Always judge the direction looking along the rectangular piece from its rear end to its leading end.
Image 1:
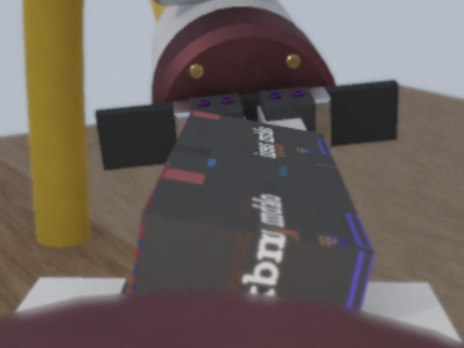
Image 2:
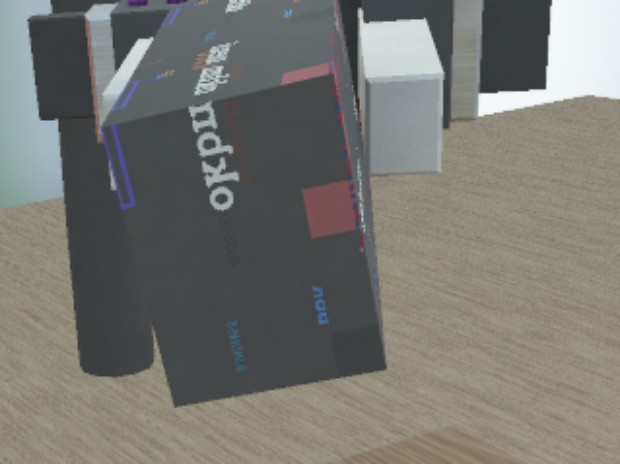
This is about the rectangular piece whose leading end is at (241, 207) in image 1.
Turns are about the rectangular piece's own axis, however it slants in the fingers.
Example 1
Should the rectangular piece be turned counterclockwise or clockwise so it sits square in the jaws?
counterclockwise
